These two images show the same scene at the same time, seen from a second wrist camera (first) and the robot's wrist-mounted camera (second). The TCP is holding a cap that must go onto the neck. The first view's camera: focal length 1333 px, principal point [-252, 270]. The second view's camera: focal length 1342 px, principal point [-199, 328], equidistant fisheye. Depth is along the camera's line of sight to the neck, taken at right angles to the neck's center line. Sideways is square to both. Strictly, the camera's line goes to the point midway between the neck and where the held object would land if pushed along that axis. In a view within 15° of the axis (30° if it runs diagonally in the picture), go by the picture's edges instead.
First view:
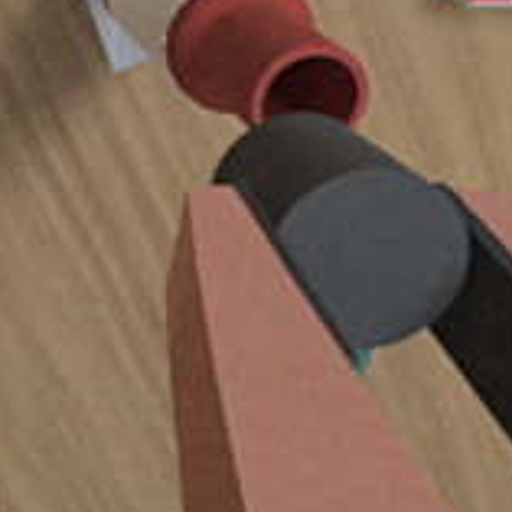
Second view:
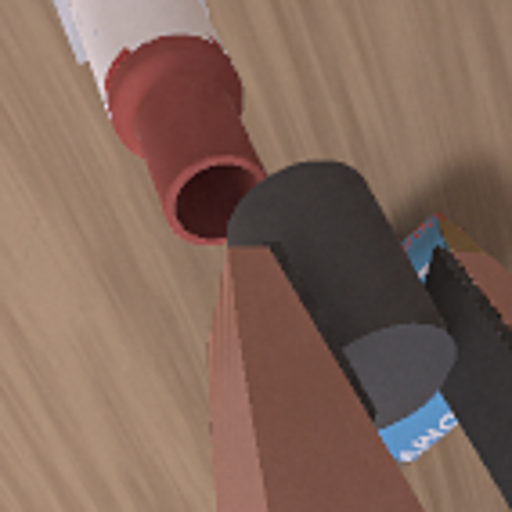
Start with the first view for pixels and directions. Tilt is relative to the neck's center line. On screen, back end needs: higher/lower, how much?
Lower, 7°

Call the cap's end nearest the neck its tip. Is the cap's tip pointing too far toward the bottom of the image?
Yes

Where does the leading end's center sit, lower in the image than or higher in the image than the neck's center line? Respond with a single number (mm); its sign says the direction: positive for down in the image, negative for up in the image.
6.1

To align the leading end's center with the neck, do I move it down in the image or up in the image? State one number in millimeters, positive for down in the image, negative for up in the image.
-6.1
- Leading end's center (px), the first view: [292, 191]
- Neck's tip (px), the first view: [309, 101]
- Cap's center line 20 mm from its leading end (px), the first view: [354, 249]
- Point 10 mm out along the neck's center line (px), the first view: [347, 132]
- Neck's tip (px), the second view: [219, 202]
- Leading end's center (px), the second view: [298, 217]
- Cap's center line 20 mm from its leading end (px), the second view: [366, 356]
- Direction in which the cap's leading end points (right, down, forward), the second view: [-0.11, -0.73, 0.67]
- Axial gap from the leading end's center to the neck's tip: 11.1 mm
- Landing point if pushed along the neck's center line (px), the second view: [270, 159]
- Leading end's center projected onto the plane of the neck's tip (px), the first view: [254, 153]
